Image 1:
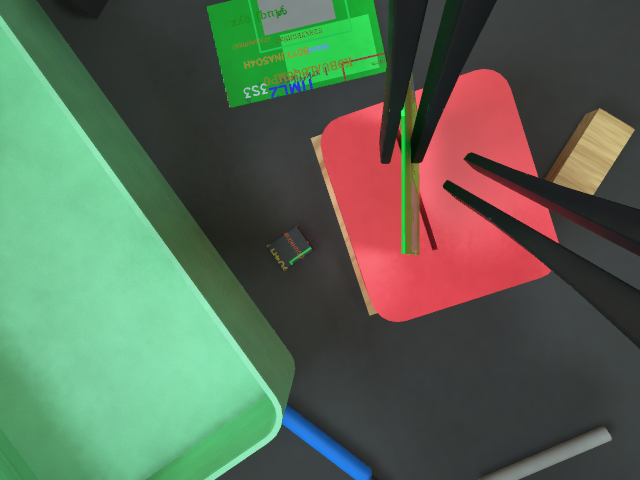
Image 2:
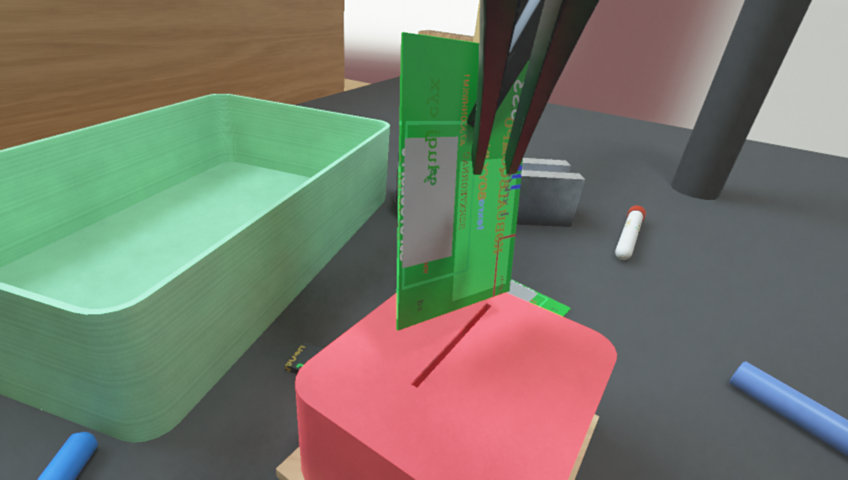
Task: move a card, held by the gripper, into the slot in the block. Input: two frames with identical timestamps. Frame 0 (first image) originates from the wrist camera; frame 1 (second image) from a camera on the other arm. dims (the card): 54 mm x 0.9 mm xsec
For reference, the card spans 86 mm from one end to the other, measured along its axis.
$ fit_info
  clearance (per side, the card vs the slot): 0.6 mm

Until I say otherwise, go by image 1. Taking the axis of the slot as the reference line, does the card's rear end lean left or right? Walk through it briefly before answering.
Tip at (418, 187)
50 mm back along its center line: (411, 164)
If it were straight, that would be at (447, 178)
The difference has a component of 35.2 px left
At about 3.37 px/mm, that's 35.2 / 3.37 = 10.4 mm
Its rear end leans asin(10.4 / 50) = 12° that way, so its tip points right
Answer: left

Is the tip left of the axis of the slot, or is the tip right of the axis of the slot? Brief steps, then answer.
Tip at (418, 187), slot at (416, 188)
Gap along the axis ≈ 13.4 mm
Pushed straight in, it lands at (412, 189)
Its miss has a component of 3.2 px left
Scale that way ≈ 2.33 px/mm
Offset = 3.2 / 2.33 = 1.4 mm
Answer: left

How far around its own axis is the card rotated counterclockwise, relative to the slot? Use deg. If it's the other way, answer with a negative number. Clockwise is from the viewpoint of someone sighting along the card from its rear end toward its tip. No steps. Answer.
-18

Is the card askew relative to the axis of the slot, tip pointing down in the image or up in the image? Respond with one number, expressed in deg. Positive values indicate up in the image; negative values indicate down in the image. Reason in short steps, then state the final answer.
Tip at (418, 187)
50 mm back along its center line: (411, 164)
If it were straight, that would be at (447, 178)
The difference has a component of 14.8 px up in the image
At about 3.37 px/mm, that's 14.8 / 3.37 = 4.4 mm
Its rear end leans asin(4.4 / 50) = 5° that way, so its tip points down in the image
Answer: -5
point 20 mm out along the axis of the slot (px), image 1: (424, 186)
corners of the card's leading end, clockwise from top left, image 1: (416, 125), (419, 124), (419, 251), (417, 251)
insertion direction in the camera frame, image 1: [0.03, -0.06, 1.00]
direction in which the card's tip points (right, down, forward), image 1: [0.24, 0.03, 0.97]
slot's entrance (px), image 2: (456, 339)
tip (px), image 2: (458, 309)
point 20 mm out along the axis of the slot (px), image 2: (464, 295)
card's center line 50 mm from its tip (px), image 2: (467, 166)
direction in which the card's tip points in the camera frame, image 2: [-0.03, 0.95, 0.31]
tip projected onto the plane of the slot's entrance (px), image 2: (453, 337)

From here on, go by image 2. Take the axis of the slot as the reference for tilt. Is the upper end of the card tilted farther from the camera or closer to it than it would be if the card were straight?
farther

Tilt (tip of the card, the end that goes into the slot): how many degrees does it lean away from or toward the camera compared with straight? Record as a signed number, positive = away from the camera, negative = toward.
-12°

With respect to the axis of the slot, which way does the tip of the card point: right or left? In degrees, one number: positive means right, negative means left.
6

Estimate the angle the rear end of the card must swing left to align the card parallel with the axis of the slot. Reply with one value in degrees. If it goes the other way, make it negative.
-6
